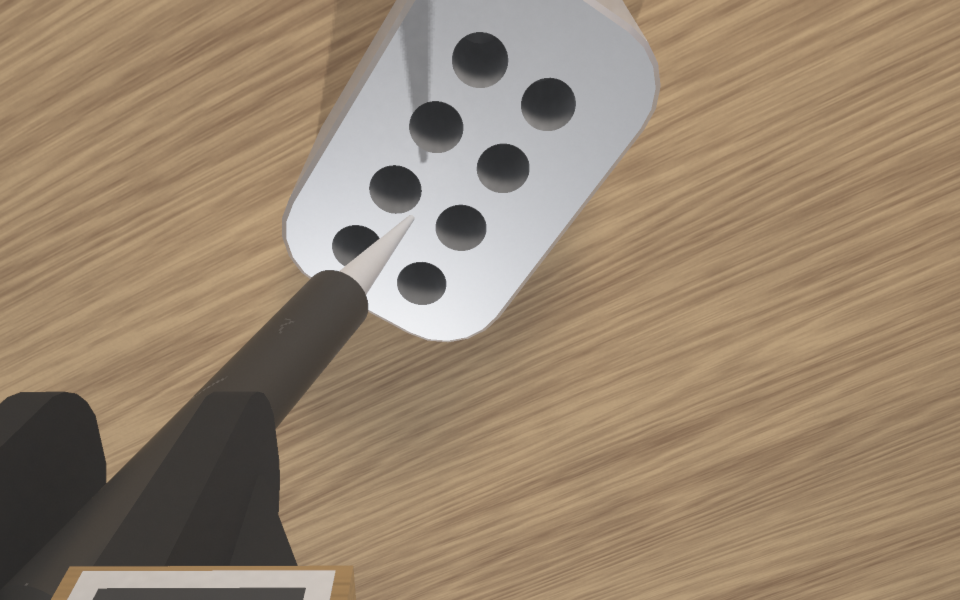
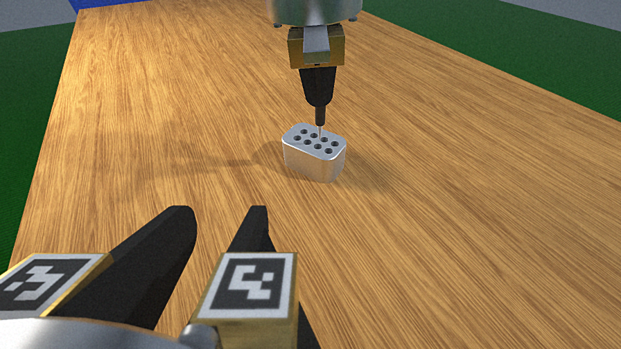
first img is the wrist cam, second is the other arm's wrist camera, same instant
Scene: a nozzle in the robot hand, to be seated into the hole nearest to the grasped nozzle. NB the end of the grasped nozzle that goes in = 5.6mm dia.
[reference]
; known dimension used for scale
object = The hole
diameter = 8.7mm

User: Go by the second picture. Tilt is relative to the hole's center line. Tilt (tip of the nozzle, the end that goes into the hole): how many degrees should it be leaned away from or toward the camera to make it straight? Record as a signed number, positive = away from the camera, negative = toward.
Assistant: -17°
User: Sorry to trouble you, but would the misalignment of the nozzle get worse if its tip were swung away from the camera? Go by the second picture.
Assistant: Yes
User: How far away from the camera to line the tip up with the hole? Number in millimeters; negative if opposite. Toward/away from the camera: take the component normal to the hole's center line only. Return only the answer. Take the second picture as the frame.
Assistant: -3.0
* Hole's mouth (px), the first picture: [395, 189]
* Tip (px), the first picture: [411, 218]
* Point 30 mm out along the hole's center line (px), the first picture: [377, 277]
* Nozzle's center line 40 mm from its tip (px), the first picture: [295, 346]
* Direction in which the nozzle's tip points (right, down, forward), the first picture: [0.28, -0.47, 0.84]
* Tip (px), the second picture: [319, 139]
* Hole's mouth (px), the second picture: [317, 146]
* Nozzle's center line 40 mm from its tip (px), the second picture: [320, 113]
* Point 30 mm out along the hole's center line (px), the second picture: [318, 122]
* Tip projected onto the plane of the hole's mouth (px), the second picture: [319, 144]
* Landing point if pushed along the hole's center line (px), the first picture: [413, 201]
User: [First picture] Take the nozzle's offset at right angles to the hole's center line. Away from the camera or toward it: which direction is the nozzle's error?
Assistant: Away from the camera.
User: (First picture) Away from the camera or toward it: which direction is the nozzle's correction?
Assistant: Toward the camera.
